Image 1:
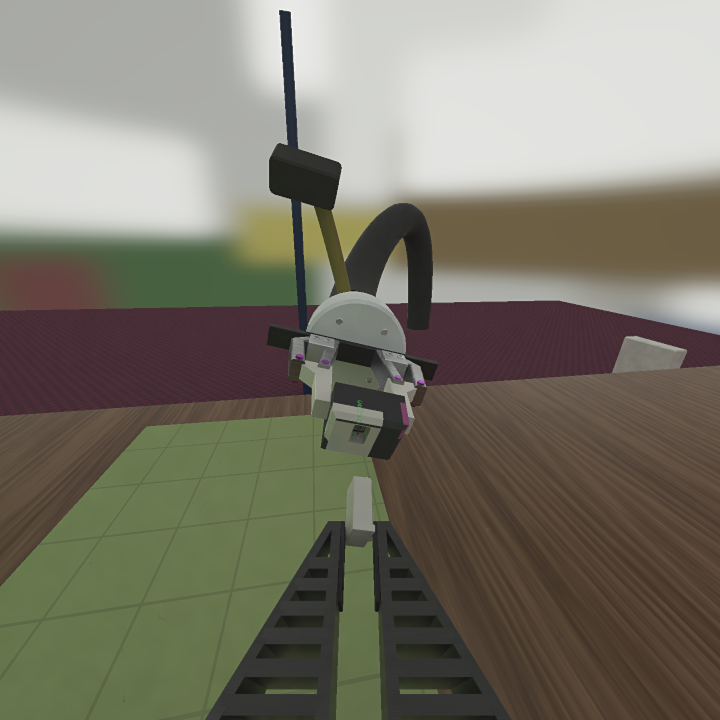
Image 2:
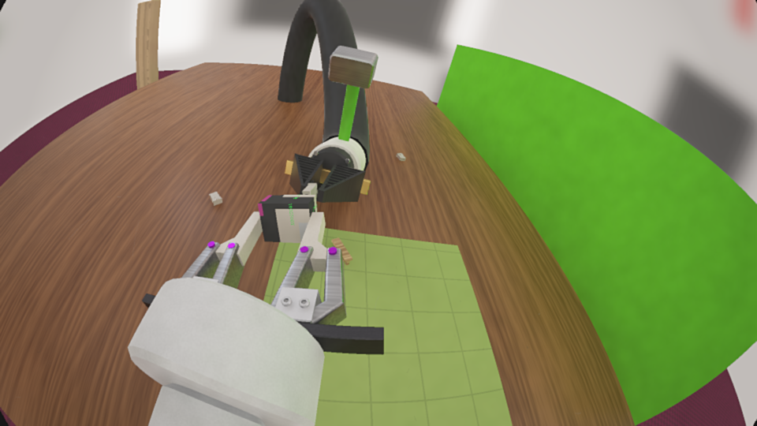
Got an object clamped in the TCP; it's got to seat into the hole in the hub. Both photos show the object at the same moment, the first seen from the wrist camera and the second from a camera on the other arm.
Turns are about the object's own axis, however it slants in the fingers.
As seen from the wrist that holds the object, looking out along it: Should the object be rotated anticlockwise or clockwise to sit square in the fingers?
Anticlockwise

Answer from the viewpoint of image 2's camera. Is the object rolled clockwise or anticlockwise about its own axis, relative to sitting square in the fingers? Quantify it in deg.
15.4 degrees anticlockwise
